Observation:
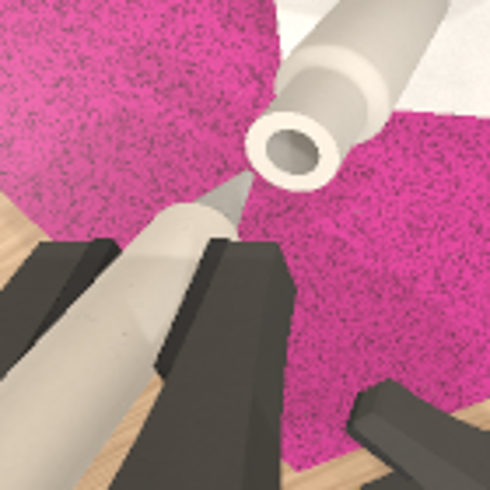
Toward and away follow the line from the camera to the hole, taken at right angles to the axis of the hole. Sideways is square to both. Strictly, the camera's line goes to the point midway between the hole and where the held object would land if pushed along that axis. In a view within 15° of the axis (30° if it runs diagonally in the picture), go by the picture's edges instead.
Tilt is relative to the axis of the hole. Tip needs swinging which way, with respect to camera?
Toward the camera.
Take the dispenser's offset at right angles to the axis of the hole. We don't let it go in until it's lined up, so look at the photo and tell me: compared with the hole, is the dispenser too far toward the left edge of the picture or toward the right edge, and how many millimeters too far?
Toward the left edge, 3 mm
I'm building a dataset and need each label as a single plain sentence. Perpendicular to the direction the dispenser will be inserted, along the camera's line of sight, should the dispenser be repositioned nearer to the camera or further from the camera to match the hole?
It should be repositioned further from the camera.
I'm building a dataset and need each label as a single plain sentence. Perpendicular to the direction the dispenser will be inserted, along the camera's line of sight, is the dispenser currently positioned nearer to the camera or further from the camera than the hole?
It is positioned nearer to the camera.
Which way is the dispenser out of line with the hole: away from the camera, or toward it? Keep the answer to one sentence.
It is out of line toward the camera.
